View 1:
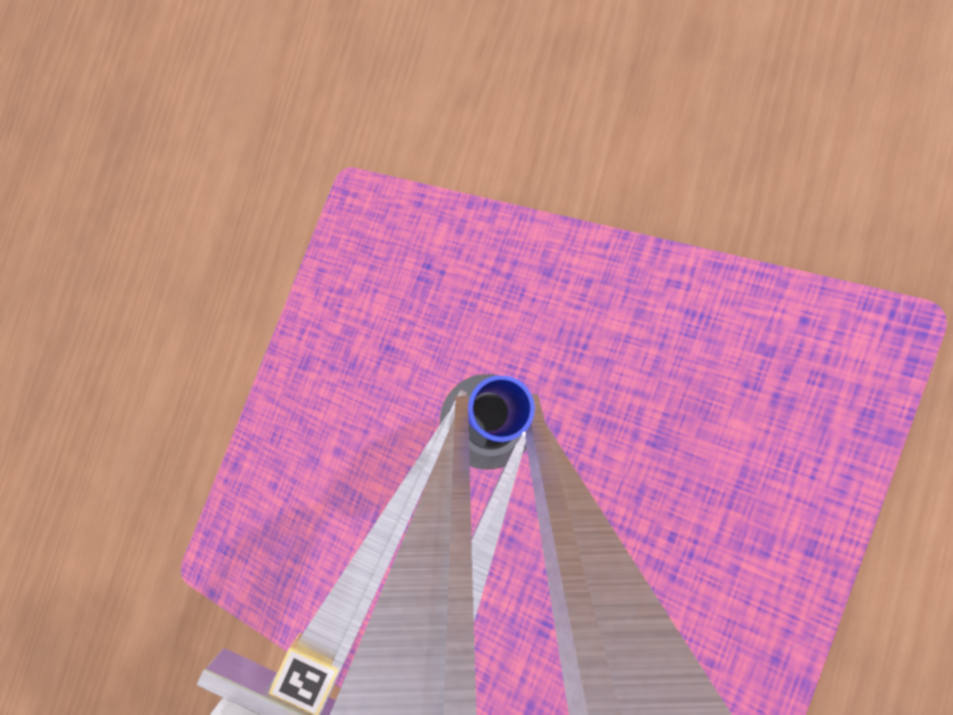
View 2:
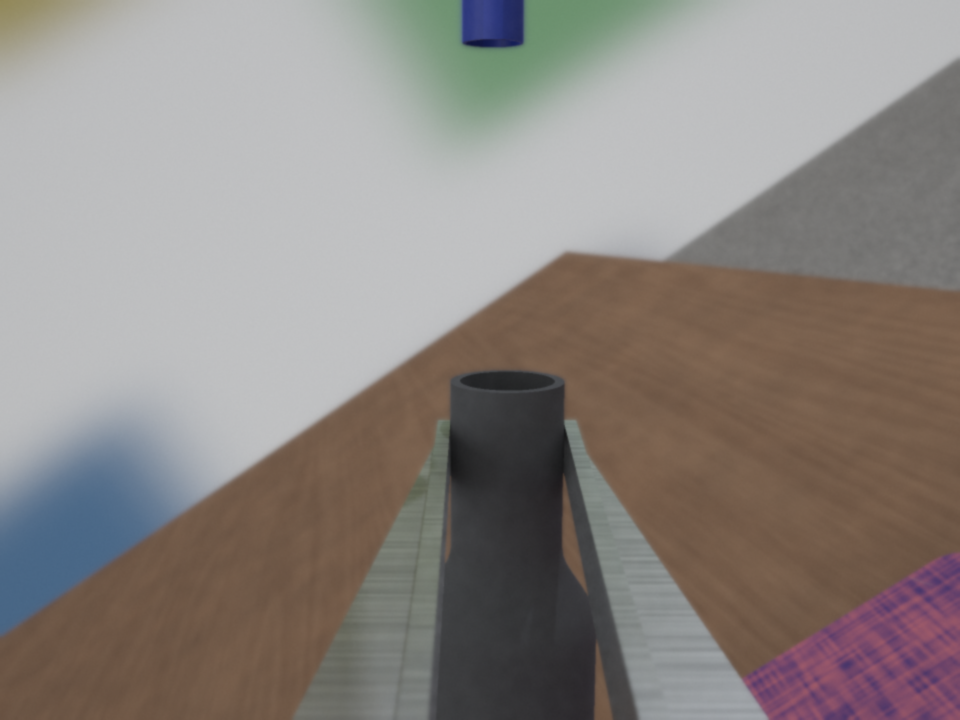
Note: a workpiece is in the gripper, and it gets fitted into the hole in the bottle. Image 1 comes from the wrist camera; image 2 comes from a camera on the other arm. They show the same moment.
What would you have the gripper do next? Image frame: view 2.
Move the workpiece 2.8 mm right. Then guide it straight in.
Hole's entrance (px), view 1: [490, 421]
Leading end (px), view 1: [488, 412]
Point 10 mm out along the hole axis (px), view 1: [491, 421]
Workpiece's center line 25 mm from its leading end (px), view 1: [492, 411]
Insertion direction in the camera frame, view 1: [-0.01, 0.07, 1.00]
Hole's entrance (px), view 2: [507, 380]
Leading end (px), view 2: [492, 43]
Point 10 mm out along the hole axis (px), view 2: [507, 325]
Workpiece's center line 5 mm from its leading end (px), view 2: [493, 12]
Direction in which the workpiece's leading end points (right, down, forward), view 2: [0.00, 0.98, 0.18]
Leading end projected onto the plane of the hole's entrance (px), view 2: [491, 379]
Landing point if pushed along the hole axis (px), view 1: [484, 413]
